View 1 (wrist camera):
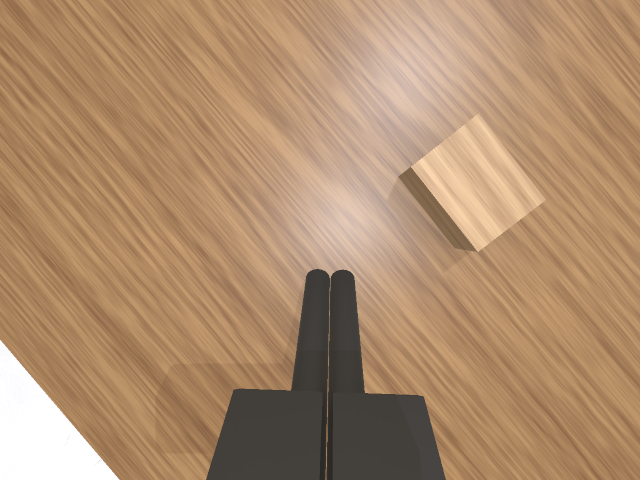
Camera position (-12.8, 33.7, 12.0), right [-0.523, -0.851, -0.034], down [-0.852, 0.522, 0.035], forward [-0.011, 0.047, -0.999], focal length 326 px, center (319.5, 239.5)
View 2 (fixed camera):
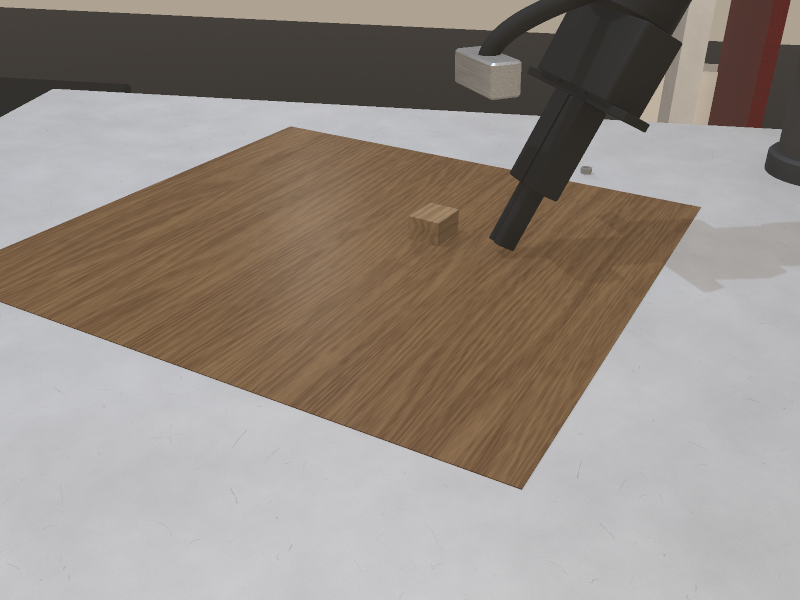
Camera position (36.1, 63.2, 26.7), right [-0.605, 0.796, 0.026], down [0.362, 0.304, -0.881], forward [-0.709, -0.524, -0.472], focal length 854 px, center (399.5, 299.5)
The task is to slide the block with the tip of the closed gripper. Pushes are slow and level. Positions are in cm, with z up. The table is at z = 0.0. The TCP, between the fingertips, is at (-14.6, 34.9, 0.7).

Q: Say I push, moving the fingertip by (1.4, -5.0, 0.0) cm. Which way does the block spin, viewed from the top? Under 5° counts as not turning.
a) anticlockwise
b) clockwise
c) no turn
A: b
